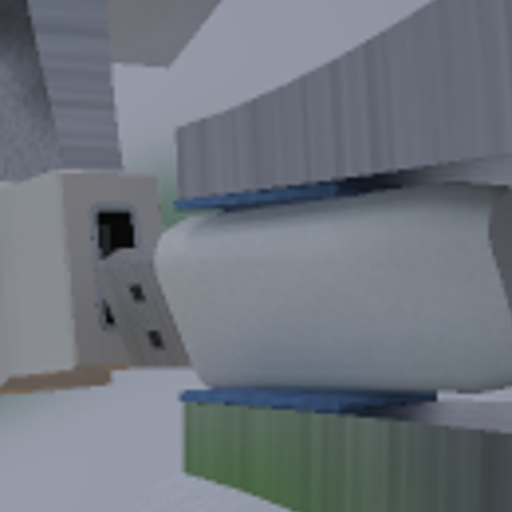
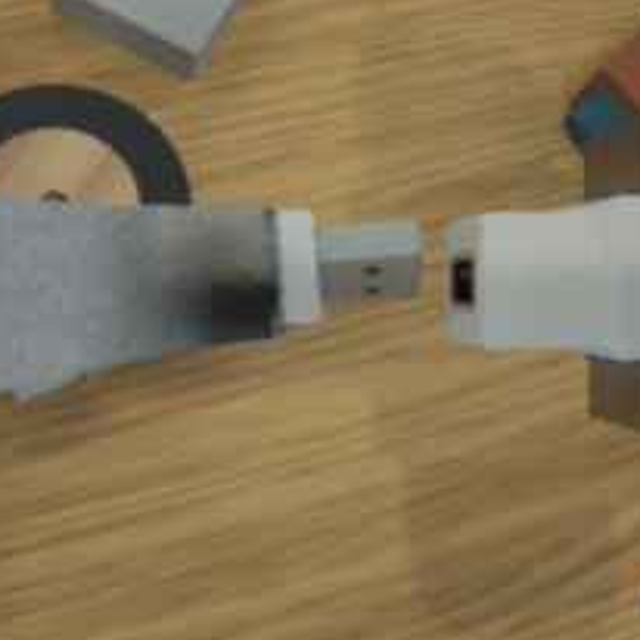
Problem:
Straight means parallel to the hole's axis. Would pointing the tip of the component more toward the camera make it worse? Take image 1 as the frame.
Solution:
Yes

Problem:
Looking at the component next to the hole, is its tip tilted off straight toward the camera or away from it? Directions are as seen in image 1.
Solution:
Its tip is tilted off toward the camera.

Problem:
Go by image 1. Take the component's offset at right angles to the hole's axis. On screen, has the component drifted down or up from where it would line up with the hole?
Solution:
Down

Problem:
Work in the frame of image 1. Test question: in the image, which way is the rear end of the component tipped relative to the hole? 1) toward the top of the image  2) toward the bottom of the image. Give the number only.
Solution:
2

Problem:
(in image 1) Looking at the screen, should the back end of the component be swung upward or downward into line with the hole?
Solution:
upward

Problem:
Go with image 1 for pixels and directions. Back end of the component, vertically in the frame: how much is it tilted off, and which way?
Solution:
5°, down

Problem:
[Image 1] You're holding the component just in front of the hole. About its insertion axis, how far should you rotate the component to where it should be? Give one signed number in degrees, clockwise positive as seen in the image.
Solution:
+26°

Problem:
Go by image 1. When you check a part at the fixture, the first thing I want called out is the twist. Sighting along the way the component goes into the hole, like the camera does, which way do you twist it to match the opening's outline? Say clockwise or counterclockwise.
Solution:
clockwise

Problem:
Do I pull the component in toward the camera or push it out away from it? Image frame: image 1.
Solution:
Push it out away from the camera, 3.3 mm.

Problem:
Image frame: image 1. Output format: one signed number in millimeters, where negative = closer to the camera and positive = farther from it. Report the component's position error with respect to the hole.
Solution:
-3.3

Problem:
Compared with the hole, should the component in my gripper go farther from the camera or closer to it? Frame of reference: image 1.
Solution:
It should go farther from the camera.

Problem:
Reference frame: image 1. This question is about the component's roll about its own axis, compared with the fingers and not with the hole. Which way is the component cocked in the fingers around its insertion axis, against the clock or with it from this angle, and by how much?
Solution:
Against the clock, 26°
